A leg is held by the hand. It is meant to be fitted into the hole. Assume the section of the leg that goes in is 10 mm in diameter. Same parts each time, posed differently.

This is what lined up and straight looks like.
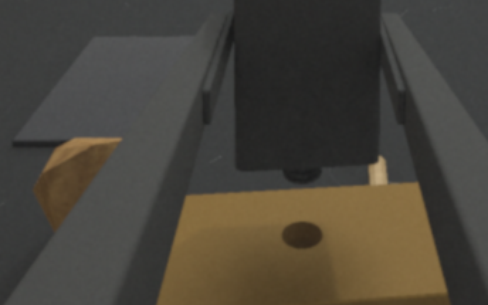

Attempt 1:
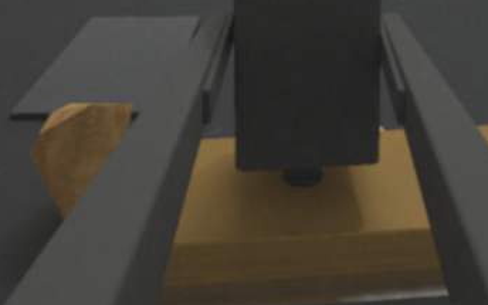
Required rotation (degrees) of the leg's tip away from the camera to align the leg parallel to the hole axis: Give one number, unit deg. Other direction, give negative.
0
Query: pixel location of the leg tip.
[302, 173]

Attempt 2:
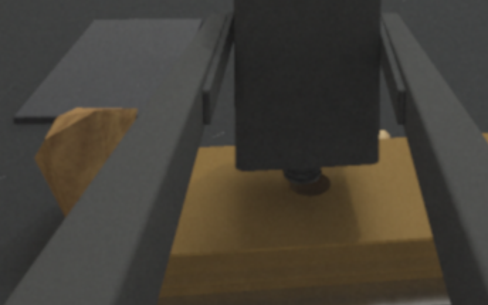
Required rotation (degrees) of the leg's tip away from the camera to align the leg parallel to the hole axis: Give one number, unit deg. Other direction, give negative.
0
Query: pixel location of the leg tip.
[302, 173]

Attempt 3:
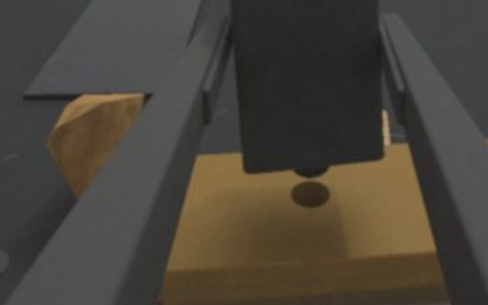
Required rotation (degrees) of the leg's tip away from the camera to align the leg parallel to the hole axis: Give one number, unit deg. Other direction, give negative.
0
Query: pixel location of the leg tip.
[310, 166]

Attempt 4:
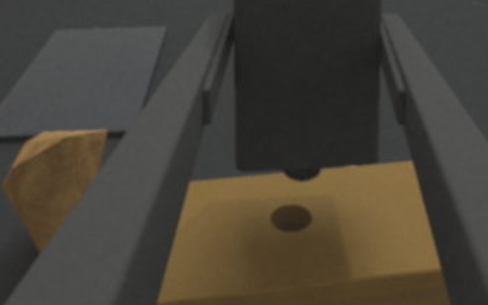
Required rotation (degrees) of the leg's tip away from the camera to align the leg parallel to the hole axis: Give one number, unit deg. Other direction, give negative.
-2
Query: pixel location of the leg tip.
[301, 170]

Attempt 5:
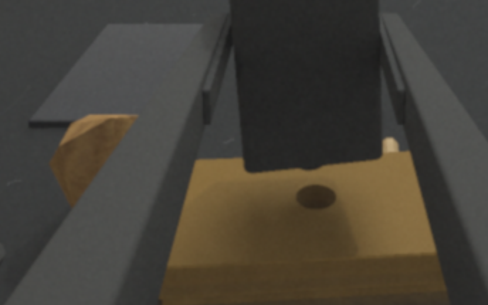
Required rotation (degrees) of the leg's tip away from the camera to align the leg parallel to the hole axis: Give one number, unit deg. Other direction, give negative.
-10
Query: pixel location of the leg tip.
[309, 158]

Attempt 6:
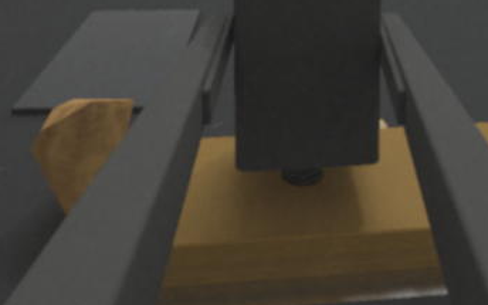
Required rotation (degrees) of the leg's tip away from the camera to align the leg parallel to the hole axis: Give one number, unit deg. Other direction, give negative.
0
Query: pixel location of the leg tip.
[302, 172]

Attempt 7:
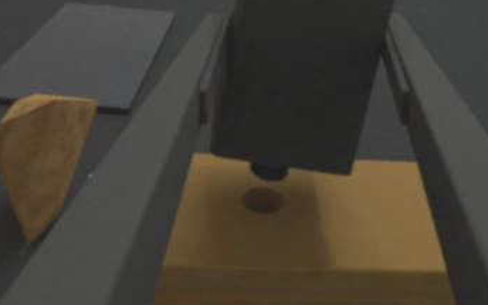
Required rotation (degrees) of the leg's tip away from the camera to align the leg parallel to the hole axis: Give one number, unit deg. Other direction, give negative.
0
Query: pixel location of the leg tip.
[268, 170]
